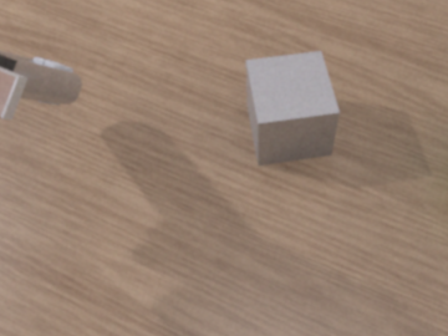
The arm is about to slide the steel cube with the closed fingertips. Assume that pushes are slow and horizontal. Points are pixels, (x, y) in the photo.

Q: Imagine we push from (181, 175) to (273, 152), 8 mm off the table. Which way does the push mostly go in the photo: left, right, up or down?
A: right

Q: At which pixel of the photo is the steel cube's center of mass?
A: (289, 108)

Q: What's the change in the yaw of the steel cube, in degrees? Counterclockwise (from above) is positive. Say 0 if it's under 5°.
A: 26
